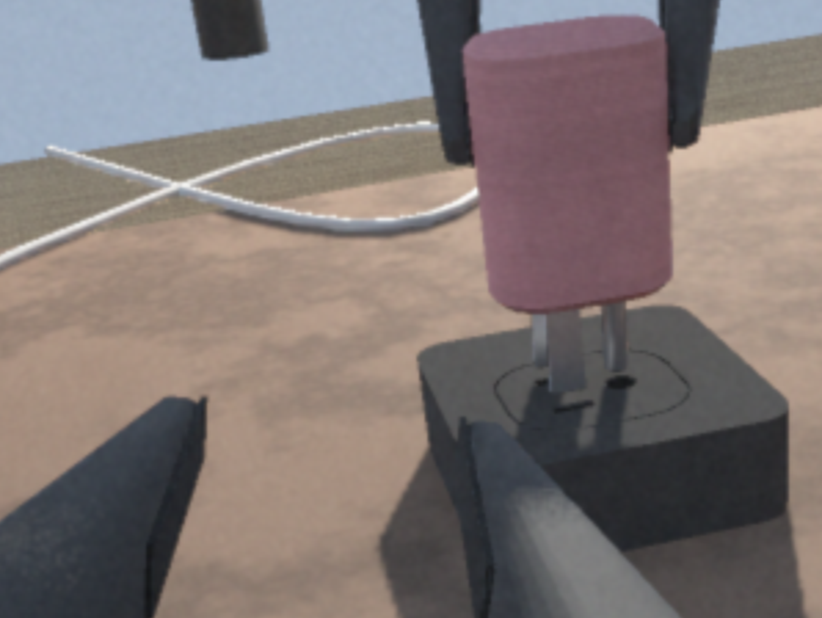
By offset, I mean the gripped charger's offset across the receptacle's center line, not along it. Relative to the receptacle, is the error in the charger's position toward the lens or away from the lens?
Away from the lens
